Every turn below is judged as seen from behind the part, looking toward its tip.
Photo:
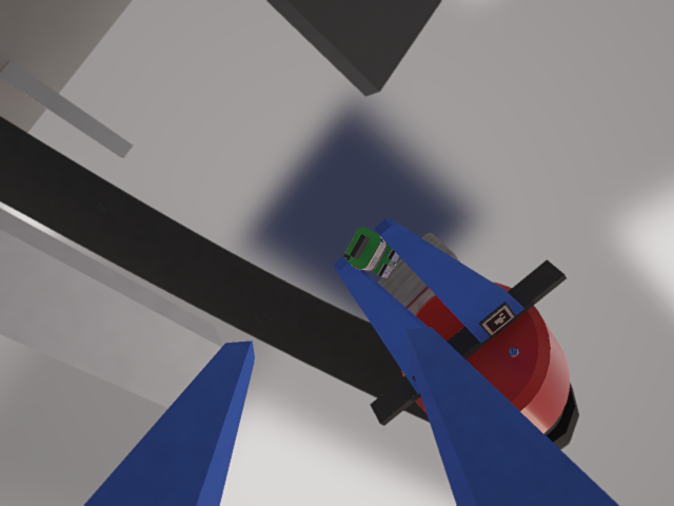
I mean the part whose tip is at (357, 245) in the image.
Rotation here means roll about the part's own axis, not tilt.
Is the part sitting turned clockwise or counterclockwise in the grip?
Clockwise
